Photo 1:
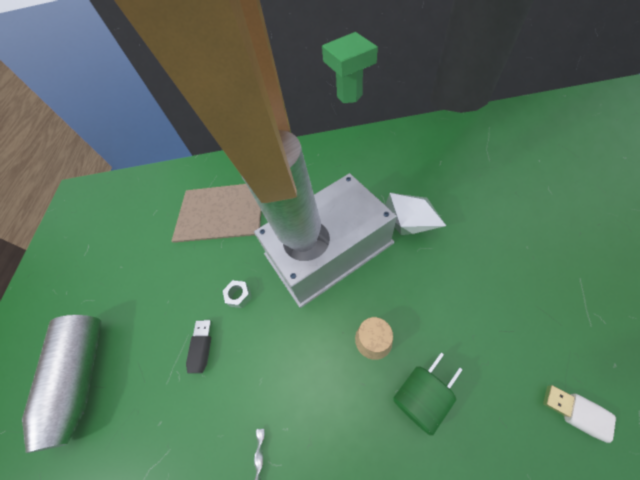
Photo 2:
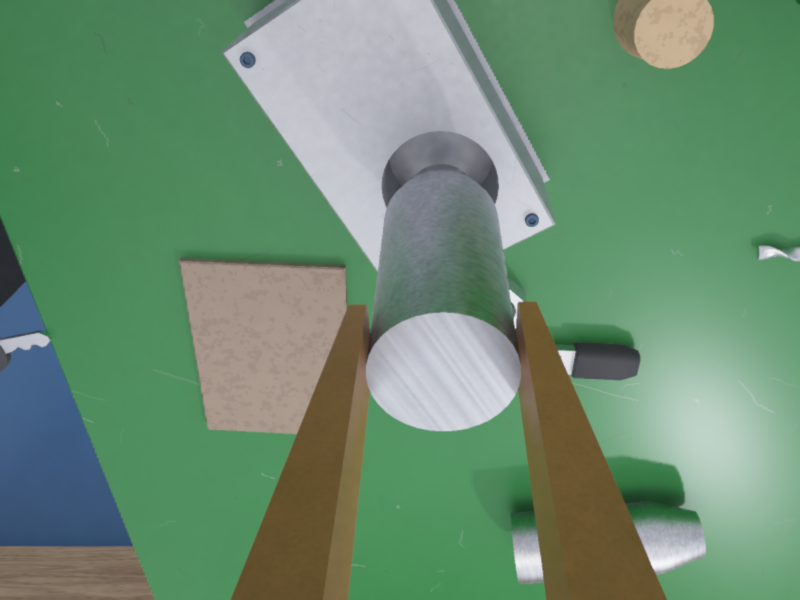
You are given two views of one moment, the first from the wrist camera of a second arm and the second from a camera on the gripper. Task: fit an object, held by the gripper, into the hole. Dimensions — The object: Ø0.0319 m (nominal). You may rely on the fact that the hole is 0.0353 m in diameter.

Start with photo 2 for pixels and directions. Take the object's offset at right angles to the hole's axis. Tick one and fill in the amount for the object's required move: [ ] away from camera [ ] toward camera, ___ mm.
Toward camera, 2 mm

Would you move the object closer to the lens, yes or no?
Yes

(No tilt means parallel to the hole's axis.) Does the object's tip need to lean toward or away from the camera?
It needs to lean away from the camera.

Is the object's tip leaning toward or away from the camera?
It's leaning toward the camera.

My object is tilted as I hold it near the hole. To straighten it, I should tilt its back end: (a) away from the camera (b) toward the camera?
b
